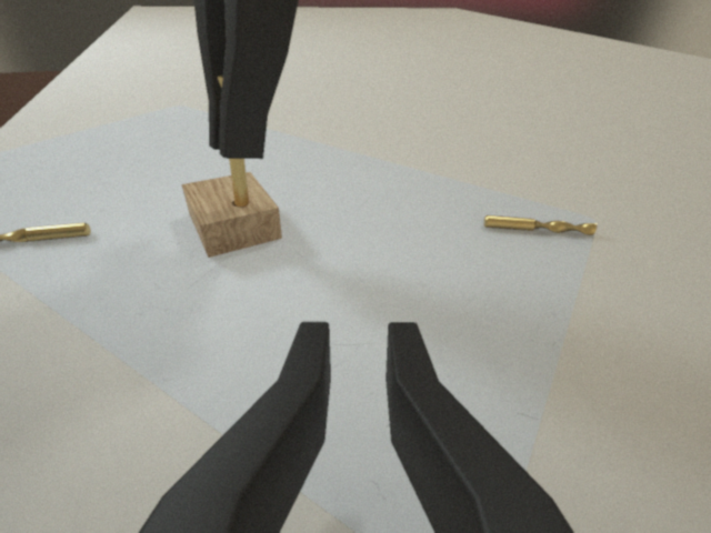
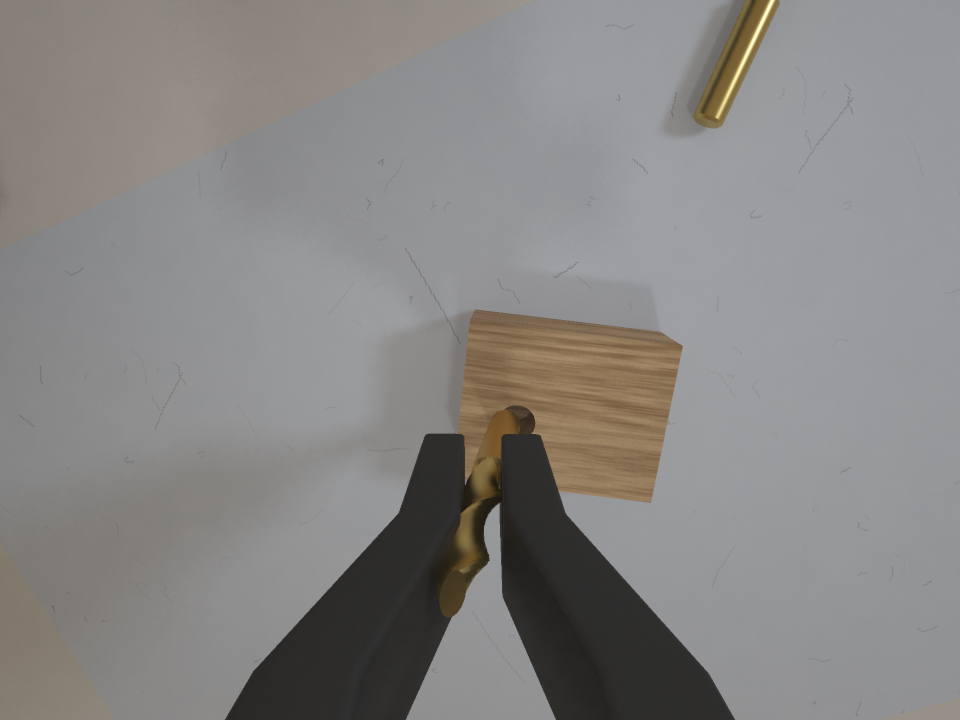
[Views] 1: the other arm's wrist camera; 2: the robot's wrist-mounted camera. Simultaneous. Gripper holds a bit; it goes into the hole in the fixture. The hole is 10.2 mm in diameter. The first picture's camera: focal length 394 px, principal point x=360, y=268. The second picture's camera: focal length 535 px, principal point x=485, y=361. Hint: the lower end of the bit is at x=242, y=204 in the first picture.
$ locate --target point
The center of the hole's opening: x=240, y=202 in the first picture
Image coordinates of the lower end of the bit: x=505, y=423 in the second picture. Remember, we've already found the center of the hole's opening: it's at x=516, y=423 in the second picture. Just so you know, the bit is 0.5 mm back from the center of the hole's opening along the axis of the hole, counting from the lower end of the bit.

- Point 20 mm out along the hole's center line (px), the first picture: x=234, y=170
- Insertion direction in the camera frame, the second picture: [0.05, -0.22, 0.97]
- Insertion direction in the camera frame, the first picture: [-0.03, 0.79, 0.61]
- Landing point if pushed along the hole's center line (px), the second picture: x=505, y=422
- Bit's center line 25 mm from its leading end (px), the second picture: x=493, y=462
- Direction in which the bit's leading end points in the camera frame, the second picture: [0.14, -0.24, 0.96]

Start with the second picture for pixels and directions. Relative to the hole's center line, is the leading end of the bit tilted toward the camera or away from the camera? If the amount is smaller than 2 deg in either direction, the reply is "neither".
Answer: neither

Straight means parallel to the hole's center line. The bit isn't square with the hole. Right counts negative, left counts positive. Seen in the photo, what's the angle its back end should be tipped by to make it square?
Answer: -6°

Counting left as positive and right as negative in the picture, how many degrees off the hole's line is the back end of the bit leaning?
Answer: 6°
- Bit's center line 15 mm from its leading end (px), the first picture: x=239, y=181
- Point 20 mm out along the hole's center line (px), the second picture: x=517, y=452
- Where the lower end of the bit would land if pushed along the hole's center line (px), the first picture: x=242, y=204
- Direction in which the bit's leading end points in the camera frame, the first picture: [-0.10, 0.74, 0.66]

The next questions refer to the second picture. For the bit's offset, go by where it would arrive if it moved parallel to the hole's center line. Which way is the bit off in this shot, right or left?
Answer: It's off to the left.

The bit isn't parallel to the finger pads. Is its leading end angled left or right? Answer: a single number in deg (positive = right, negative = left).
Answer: 8

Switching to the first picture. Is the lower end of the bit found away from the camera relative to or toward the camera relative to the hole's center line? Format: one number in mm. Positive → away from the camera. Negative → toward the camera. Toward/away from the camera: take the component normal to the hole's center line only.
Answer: -3

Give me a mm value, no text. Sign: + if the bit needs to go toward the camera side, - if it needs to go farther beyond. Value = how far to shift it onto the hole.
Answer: -3
